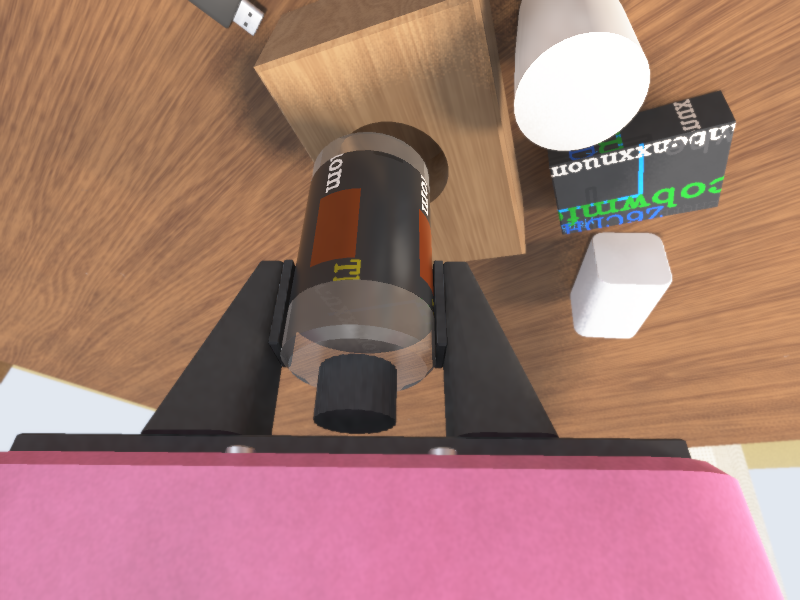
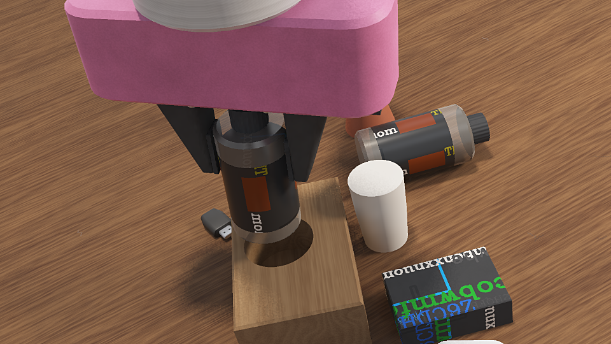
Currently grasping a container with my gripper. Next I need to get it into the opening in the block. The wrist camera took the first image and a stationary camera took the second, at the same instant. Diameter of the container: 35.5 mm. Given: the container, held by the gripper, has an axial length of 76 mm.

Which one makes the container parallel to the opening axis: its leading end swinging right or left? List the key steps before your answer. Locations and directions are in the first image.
Leading end at (371, 177)
50 mm back along its center line: (362, 316)
If it were straight, that would be at (341, 315)
The difference has a component of 20.5 px right
At about 4.06 px/mm, that's 20.5 / 4.06 = 5.0 mm
Its tail end leans asin(5.0 / 50) = 6° that way, so its leading end points left
=> right
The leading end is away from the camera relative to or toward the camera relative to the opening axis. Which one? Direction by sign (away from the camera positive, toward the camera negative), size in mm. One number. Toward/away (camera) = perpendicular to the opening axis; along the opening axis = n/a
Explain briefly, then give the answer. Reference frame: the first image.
The first image: leading end at (371, 177), opening at (392, 171)
The second image: leading end at (267, 221), opening at (278, 240)
Let g be the gap along the axis, d the offset away from the first image's camera, and s the offset to the right in the first image
s ≈ -6.2 mm
In the first image it looks 3.1 mm out along the axis: 0.66 g + 0.75 d + 0.02 s = 3.1
In the second image it looks 11.1 mm out along the axis: 0.74 g - 0.53 d - 0.42 s = 11.1
Solving: g = 8.9 mm, d = -3.6 mm
=> -3.6
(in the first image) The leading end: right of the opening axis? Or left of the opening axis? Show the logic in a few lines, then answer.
Leading end at (371, 177), opening at (392, 171)
Gap along the axis ≈ 9.0 mm
Pushed straight in, it lands at (375, 158)
Its miss has a component of 19.1 px left
Scale that way ≈ 3.09 px/mm
Offset = 19.1 / 3.09 = 6.2 mm
=> left
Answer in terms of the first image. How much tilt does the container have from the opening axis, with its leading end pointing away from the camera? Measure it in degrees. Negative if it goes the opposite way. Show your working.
Leading end at (371, 177)
50 mm back along its center line: (362, 316)
If it were straight, that would be at (341, 315)
The difference has a component of 2.3 px toward the camera
At about 1.97 px/mm, that's 2.3 / 1.97 = 1.2 mm
Its tail end leans asin(1.2 / 50) = 1° that way, so its leading end points away from the camera
=> 1
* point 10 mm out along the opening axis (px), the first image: (388, 192)
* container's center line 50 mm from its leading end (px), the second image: (254, 146)
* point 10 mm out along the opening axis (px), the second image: (274, 227)
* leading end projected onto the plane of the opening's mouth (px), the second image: (271, 234)
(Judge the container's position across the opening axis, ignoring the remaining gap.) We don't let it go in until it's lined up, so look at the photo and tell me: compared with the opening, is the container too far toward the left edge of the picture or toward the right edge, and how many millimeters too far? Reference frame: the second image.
Toward the left edge, 2.6 mm
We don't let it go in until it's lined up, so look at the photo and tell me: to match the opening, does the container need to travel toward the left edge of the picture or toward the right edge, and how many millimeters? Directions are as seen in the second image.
Toward the right edge, 2.6 mm
